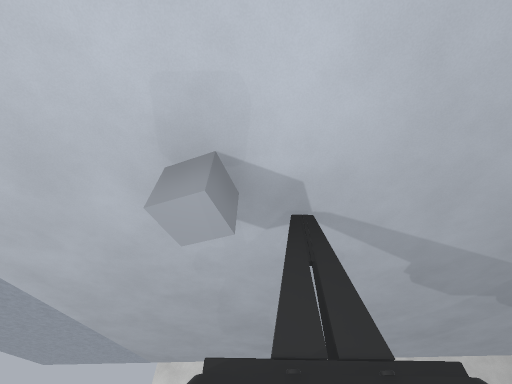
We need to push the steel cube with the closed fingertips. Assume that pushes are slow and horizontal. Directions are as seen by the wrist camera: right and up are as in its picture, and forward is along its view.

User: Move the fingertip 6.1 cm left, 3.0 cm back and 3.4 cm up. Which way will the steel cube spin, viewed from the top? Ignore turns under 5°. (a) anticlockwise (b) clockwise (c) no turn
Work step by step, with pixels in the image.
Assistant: The push goes from [301, 217] to [203, 161].
In the image, it goes mostly left.
The center of mass is at [198, 199]. Projected to the push's height, it's at [201, 188].
The push's line passes above the center of mass.
Pushing left, above the center of mass, turns it counterclockwise.
Answer: a

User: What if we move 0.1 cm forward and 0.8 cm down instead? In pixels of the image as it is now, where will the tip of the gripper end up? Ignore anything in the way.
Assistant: [301, 228]

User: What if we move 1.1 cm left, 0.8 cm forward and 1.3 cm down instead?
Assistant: [283, 233]

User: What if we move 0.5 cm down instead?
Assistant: [301, 223]
